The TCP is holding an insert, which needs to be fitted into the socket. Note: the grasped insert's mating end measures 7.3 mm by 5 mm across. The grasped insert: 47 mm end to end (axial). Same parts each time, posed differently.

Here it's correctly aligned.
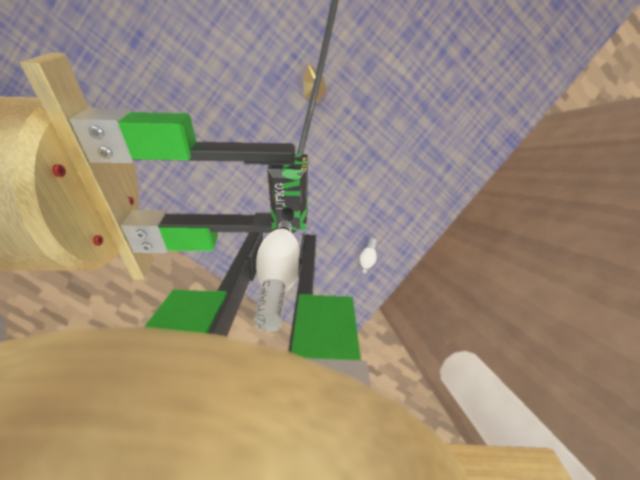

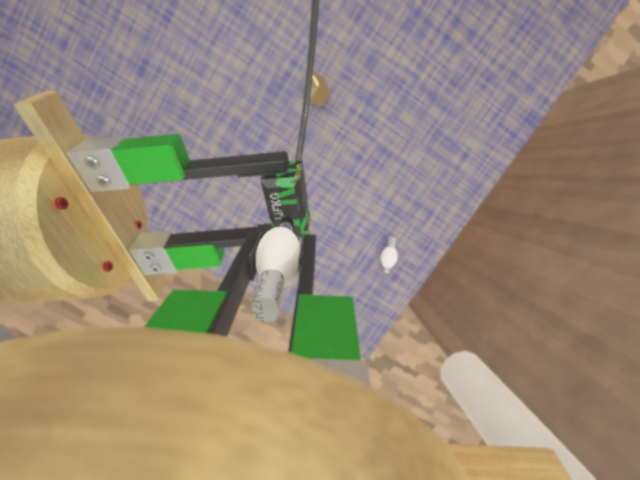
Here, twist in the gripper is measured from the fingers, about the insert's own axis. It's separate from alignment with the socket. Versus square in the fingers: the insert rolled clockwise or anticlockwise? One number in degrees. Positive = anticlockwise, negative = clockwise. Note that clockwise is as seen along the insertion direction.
3
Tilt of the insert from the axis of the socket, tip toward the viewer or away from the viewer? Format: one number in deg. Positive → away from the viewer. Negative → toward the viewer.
7
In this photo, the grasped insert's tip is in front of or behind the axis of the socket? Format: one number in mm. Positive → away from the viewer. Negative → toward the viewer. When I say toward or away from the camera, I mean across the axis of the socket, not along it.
0.0
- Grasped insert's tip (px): (286, 229)
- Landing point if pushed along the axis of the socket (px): (287, 224)
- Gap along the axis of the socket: 3.4 mm

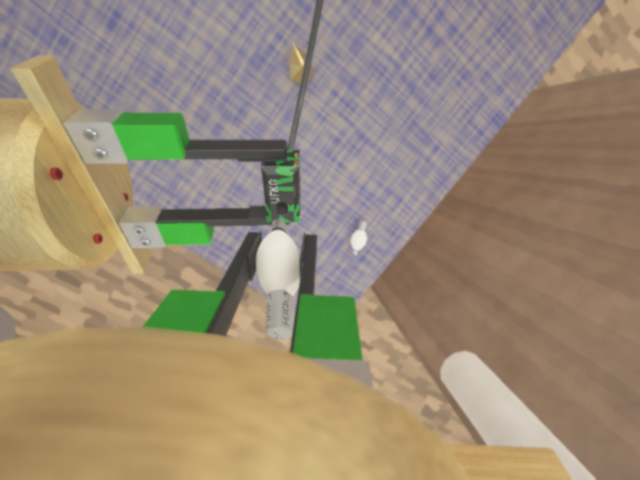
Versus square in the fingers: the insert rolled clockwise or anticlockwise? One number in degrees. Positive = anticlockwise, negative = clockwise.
25
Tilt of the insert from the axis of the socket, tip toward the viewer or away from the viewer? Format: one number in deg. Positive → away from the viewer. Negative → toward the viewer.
-6
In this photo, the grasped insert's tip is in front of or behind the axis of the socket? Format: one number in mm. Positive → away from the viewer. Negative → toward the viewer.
-3.9
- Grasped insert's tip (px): (279, 224)
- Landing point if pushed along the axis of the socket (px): (282, 202)
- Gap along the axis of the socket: 15.2 mm

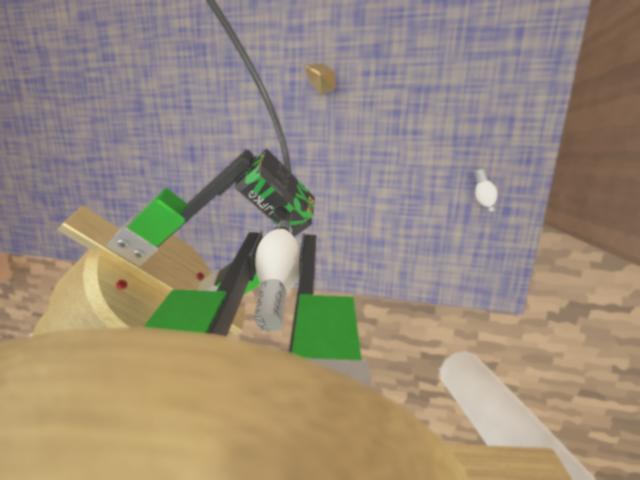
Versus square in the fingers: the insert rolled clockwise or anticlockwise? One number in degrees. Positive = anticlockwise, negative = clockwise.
15
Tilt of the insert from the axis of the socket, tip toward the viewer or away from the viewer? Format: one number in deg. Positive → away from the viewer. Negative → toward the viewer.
0
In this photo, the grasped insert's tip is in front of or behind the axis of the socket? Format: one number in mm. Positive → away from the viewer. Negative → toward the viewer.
4.5
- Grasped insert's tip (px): (285, 227)
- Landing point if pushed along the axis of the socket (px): (285, 223)
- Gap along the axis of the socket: 2.7 mm

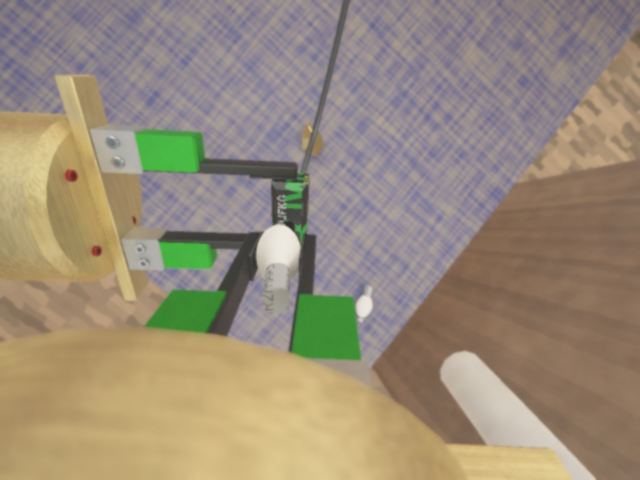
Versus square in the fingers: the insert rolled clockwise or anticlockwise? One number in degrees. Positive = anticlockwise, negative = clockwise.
0
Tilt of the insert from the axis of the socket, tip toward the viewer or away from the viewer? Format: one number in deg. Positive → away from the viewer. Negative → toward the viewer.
3
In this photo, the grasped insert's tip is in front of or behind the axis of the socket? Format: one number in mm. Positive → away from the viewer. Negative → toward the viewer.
-2.3
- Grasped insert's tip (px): (280, 230)
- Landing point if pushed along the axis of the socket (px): (282, 222)
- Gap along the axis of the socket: 7.8 mm

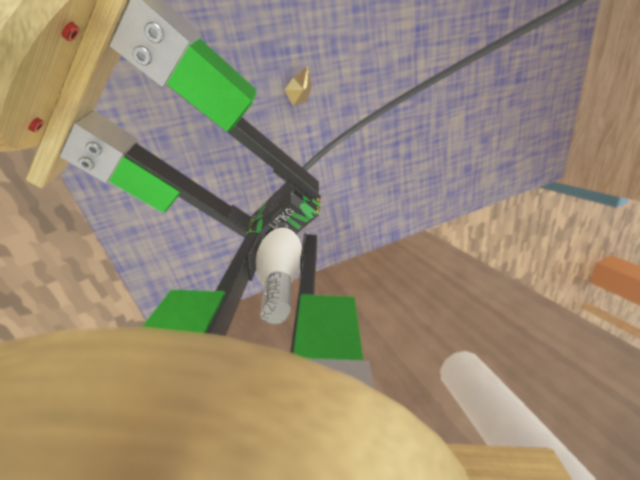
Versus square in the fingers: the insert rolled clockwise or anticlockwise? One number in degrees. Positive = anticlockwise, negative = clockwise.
-25
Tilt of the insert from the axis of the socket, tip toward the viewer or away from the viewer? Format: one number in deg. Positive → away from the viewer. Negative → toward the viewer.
8
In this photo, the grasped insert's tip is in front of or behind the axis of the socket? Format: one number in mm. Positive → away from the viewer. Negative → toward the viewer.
-4.8
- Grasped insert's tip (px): (280, 228)
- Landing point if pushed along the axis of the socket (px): (281, 227)
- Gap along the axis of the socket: 0.7 mm

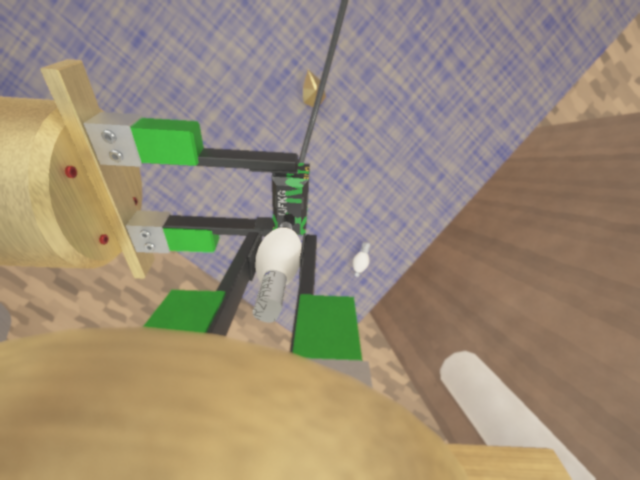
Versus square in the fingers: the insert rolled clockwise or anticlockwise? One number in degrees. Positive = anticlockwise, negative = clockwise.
-21
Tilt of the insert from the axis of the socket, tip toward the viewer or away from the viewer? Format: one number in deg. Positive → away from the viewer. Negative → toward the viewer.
7
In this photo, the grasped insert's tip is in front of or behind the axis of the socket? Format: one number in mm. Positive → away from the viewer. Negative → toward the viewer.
-4.5
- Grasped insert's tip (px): (285, 229)
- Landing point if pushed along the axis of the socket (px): (288, 212)
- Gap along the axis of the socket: 12.1 mm
